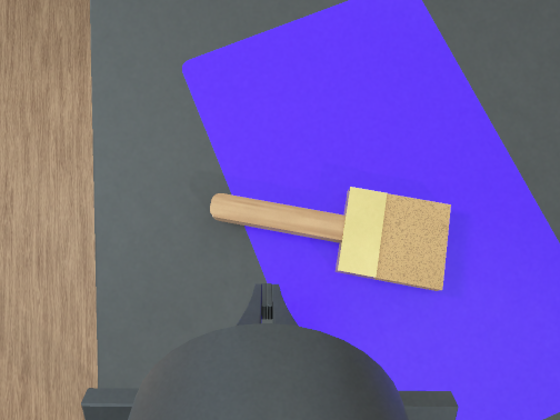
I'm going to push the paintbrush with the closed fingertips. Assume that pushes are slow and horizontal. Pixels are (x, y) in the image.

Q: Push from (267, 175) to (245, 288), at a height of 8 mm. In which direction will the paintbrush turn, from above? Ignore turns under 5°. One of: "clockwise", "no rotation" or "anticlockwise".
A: anticlockwise
